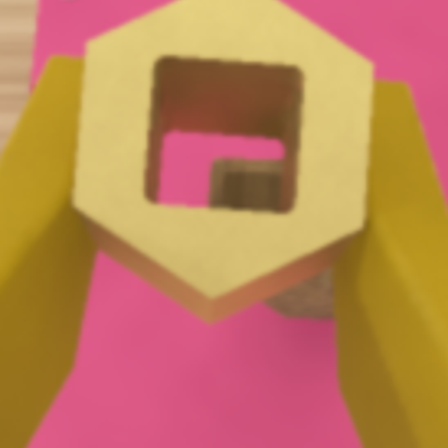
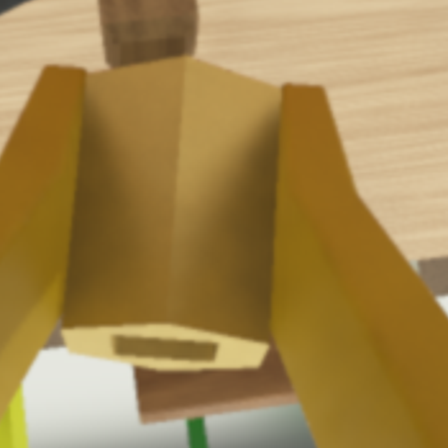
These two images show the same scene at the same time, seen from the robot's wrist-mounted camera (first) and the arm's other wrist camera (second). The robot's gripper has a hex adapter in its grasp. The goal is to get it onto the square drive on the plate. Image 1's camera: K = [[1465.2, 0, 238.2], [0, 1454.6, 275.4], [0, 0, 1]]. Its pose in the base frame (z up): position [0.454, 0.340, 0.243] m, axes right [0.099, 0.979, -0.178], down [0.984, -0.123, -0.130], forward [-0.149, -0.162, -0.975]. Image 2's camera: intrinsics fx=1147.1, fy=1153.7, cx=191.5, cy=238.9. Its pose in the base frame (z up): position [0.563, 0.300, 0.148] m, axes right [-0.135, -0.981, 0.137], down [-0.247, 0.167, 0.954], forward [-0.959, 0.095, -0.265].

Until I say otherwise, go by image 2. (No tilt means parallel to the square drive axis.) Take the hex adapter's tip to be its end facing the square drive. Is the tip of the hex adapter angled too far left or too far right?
Too far right

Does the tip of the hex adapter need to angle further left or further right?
Further left

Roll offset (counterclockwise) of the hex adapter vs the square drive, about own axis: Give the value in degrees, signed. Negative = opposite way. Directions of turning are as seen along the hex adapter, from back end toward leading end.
0.0

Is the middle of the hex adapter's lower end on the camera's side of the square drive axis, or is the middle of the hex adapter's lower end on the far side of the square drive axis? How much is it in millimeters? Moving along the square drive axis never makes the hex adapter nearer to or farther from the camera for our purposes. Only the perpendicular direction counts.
far side, 0.6 mm

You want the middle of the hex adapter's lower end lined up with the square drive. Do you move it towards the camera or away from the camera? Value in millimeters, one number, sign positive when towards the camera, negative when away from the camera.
+0.6

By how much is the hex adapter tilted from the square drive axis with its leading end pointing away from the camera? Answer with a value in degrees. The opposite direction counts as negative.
+1.8

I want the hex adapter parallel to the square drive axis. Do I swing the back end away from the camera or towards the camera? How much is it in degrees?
away, 1.8°
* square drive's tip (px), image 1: (258, 210)
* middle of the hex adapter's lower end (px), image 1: (219, 194)
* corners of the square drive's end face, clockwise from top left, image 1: (216, 163), (307, 166), (301, 258), (209, 253)
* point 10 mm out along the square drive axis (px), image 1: (243, 193)
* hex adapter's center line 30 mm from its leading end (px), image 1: (223, 141)
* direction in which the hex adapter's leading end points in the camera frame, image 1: [-0.02, 0.10, 0.99]
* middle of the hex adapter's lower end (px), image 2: (182, 101)
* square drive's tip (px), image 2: (152, 54)
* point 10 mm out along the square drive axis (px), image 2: (162, 123)
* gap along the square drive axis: 7.1 mm
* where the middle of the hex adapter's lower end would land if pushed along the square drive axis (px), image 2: (175, 52)
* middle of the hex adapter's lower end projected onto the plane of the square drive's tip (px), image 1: (231, 206)

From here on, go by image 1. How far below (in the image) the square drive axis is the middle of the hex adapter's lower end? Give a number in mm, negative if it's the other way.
-0.6

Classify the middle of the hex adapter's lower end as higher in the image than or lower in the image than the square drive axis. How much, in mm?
higher, 0.6 mm

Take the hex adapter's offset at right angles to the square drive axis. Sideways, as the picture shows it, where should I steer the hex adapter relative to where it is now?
Further right

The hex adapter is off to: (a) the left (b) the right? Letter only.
a
